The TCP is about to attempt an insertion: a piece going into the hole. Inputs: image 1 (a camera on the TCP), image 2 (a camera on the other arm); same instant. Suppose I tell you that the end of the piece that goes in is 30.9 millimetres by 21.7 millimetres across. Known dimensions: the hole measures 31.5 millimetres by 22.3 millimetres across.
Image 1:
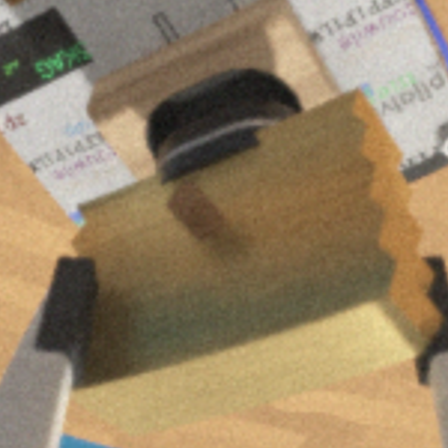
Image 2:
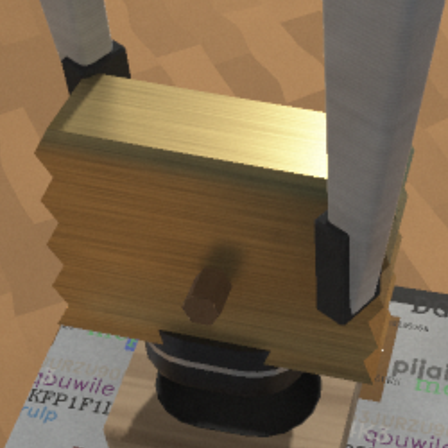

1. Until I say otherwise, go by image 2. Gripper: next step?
Tilt the piece's back end 6° to the left and 8° toward the viewer, pivoting on its leading end. Move the piece 1.4 mm to the right and 1.9 mm toward the viewer. Then guide it straight in.
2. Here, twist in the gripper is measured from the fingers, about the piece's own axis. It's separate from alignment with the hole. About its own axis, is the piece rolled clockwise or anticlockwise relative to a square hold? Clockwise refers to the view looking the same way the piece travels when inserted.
Anticlockwise
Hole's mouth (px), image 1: [223, 128]
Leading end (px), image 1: [234, 150]
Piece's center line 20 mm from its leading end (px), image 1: [238, 231]
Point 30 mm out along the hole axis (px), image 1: [218, 228]
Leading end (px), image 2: [227, 354]
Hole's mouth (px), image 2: [238, 383]
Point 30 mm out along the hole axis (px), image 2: [225, 279]
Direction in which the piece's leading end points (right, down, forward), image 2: [-0.08, 0.69, 0.72]
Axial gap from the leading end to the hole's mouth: 7.0 mm
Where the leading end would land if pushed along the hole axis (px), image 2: [230, 376]
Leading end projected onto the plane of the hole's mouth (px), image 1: [235, 129]
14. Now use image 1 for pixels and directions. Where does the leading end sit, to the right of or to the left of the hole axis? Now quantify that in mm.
2.3 mm right
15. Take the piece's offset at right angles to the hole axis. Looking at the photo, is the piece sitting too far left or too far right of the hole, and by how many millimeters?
Too far right, 2.3 mm
